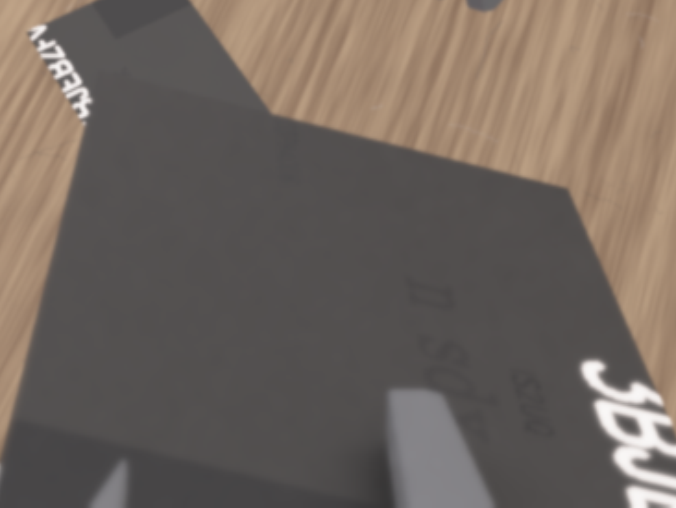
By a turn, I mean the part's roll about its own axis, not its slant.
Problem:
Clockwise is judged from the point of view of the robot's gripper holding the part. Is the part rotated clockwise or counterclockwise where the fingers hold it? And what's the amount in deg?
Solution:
16° clockwise
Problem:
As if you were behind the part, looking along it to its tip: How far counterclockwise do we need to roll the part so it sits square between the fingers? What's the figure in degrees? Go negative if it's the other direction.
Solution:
16
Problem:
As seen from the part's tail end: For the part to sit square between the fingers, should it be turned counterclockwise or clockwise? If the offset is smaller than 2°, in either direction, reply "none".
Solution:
Counterclockwise
